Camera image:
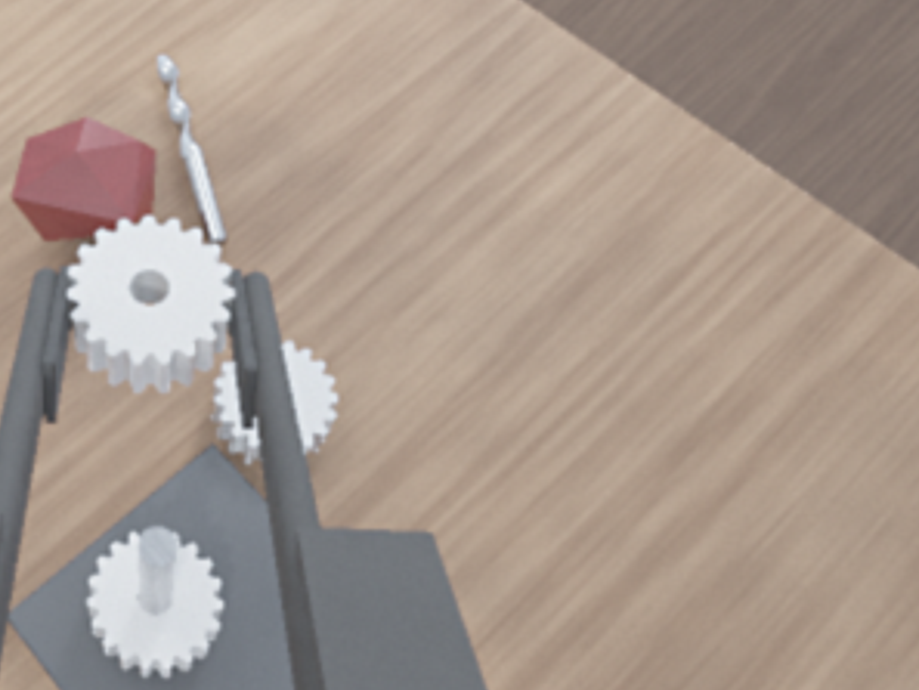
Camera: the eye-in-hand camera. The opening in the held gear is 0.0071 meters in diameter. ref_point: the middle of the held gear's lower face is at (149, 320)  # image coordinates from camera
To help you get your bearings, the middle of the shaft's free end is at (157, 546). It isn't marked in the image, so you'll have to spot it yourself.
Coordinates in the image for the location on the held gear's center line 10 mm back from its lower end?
(149, 295)

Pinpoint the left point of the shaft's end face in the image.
(138, 545)

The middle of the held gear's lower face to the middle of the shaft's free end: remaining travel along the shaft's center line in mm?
Can't tell exactly from nearly end-on: about 8 to 29 mm. A side view would settle it.

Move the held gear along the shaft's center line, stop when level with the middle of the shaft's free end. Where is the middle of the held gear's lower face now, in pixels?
(149, 353)

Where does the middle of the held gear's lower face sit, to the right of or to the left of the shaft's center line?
Left

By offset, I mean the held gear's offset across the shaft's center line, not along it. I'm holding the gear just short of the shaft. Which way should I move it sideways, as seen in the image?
Right.

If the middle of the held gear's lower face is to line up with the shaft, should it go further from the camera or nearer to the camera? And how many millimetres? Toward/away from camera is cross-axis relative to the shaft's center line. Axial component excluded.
36.6 mm nearer

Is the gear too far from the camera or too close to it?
Too far from the camera, by 36.6 mm.
